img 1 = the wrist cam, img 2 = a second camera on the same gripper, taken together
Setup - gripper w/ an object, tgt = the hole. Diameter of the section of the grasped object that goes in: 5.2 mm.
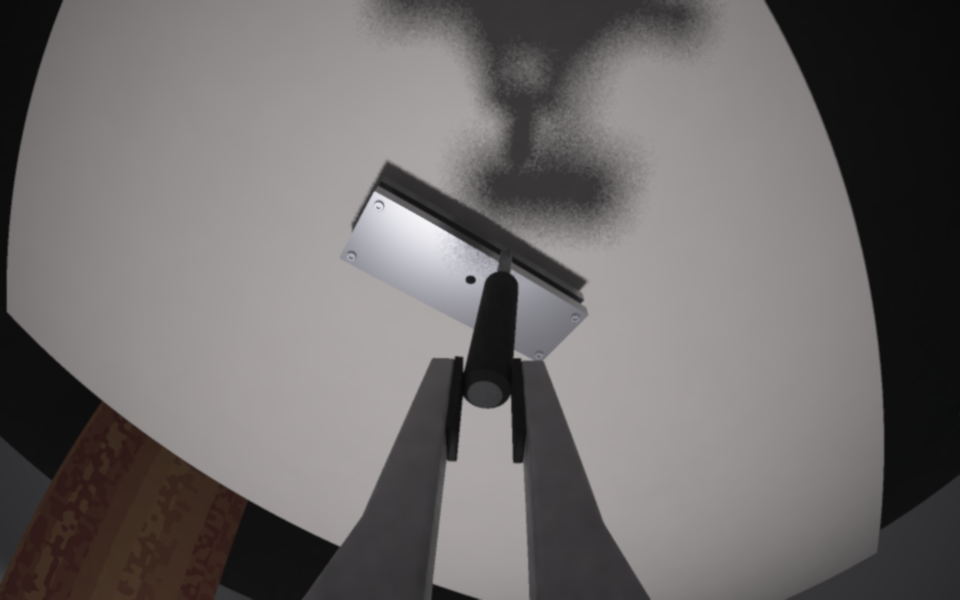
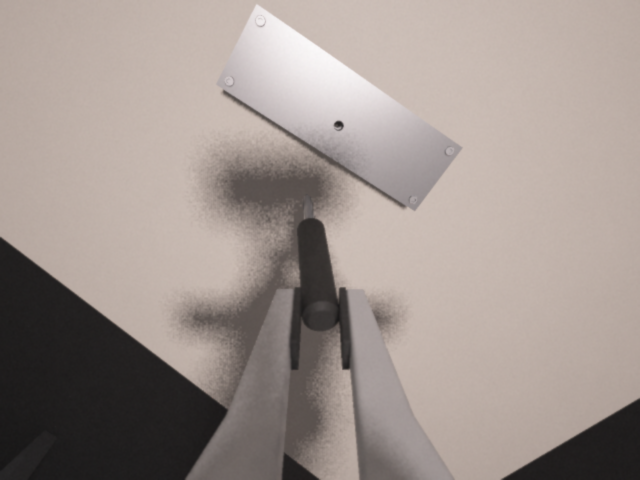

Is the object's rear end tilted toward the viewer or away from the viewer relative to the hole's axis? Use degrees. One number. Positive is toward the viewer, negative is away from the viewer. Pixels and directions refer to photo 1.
8
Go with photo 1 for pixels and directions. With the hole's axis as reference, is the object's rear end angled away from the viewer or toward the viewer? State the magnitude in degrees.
8° toward
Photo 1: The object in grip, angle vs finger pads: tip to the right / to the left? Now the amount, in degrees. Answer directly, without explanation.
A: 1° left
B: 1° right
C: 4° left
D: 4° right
D
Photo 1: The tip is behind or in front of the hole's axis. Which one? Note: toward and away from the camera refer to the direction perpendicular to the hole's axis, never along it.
in front
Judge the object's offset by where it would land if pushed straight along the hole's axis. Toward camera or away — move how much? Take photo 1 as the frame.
33 mm away from the camera.
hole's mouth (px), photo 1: (470, 279)
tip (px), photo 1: (507, 248)
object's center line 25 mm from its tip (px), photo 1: (503, 270)
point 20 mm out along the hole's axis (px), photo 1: (468, 301)
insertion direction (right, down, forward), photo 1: [0.03, -0.58, 0.81]
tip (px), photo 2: (306, 194)
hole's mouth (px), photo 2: (338, 125)
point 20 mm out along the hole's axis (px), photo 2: (340, 130)
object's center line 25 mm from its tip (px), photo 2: (309, 215)
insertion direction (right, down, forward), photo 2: [0.00, -0.37, 0.93]
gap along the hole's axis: 0.024 m
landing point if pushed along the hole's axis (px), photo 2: (307, 183)
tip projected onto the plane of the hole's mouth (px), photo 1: (506, 224)
